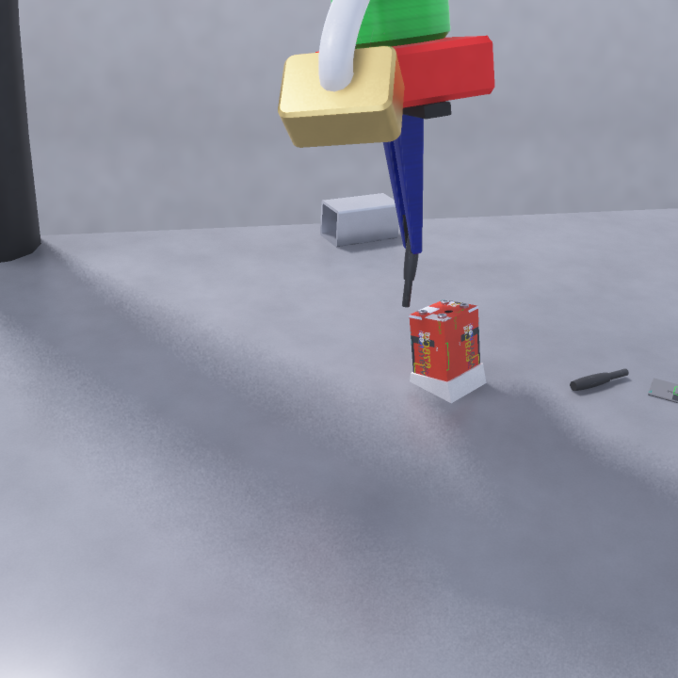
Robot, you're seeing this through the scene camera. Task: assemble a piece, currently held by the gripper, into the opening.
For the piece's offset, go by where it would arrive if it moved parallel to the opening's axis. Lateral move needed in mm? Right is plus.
23.3 mm
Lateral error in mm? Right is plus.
-23.3 mm
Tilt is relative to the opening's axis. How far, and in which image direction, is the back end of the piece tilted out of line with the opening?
10° to the right
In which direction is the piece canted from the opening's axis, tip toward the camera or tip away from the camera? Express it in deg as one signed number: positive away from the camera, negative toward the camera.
-3
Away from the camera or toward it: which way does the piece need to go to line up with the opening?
away
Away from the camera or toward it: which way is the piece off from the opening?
toward
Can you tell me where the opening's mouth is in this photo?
[448, 311]
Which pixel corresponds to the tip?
[405, 306]
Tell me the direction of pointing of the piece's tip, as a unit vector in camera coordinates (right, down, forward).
[-0.09, 0.95, 0.30]
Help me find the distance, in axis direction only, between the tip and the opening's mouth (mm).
7.9 mm
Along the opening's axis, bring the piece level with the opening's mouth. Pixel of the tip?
[406, 319]
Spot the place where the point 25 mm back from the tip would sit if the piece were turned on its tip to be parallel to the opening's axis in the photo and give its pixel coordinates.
[402, 262]
